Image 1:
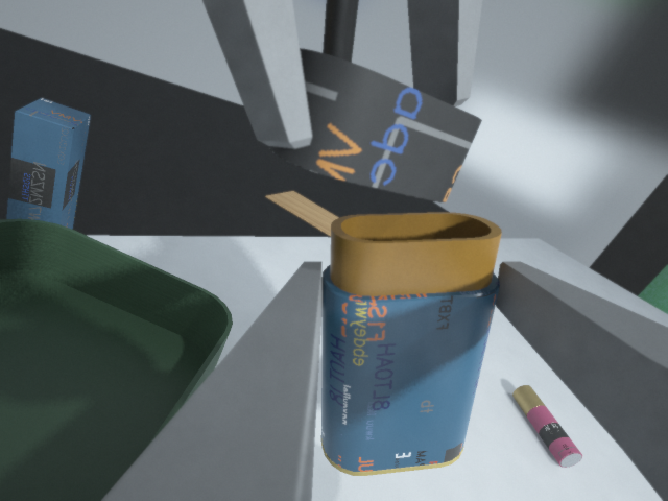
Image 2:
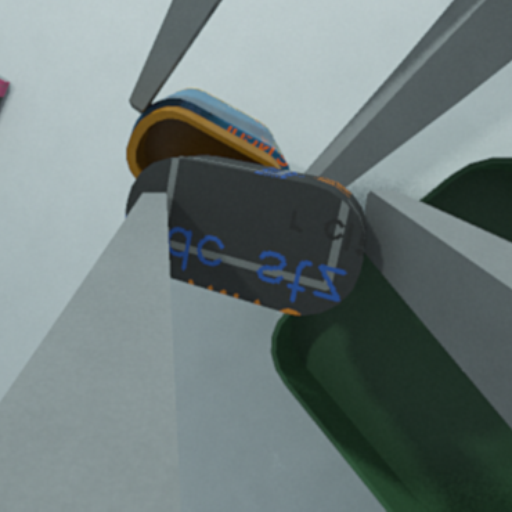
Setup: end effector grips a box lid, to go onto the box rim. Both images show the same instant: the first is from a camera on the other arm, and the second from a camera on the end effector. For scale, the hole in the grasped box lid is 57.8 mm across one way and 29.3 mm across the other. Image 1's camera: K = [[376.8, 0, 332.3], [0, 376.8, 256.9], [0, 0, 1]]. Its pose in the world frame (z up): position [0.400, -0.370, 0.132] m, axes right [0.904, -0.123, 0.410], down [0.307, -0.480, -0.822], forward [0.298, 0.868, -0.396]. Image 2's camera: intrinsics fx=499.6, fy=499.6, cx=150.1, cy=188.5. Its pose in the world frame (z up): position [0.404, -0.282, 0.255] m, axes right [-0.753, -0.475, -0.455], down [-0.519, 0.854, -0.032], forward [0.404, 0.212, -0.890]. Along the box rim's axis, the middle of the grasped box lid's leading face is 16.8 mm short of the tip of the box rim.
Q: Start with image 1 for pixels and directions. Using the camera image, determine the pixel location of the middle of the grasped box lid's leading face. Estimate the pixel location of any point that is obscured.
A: (363, 175)

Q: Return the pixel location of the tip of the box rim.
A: (415, 226)

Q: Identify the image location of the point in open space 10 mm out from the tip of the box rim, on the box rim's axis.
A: (418, 196)

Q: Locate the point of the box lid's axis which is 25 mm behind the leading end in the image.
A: (393, 91)

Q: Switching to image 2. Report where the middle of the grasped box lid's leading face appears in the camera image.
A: (255, 218)

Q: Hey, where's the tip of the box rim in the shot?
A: (206, 175)

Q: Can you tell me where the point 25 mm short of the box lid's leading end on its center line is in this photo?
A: (233, 233)

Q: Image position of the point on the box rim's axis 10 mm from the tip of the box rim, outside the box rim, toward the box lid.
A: (204, 182)

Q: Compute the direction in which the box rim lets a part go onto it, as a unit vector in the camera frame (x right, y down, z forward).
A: [0.16, -0.24, 0.96]

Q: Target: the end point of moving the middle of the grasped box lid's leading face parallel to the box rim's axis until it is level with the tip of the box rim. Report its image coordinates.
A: (253, 203)

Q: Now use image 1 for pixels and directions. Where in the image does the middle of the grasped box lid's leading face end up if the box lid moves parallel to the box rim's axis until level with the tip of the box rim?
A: (361, 227)

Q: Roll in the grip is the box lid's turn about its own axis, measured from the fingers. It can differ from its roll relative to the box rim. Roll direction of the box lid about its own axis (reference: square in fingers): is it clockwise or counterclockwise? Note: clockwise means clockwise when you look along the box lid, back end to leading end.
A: clockwise

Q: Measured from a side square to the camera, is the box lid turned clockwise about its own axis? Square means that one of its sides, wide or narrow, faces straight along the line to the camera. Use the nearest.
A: no

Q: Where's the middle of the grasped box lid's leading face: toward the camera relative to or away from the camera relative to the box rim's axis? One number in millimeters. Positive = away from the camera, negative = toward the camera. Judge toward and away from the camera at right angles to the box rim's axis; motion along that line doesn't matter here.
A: -4.6

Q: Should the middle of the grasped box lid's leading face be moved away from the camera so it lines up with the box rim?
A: yes

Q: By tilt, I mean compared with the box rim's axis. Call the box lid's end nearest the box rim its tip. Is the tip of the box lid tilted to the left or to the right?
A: The tip is tilted to the left.

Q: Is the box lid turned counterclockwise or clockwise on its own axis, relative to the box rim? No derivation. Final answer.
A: counterclockwise

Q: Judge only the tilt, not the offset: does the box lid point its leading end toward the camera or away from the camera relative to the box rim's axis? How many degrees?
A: toward, 5°

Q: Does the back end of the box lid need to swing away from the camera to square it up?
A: No

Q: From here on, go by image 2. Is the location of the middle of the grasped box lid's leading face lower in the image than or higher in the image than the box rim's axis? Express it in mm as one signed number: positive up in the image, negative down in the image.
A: -9.0
